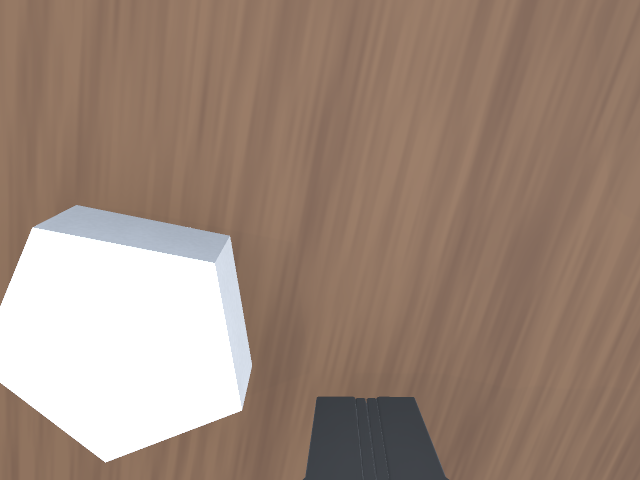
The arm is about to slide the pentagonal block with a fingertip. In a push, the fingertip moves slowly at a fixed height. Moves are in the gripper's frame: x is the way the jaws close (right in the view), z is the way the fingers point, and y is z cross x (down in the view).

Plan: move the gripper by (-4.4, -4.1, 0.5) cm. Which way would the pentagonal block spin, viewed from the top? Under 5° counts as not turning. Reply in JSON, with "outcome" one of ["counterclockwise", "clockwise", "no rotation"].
{"outcome": "counterclockwise"}
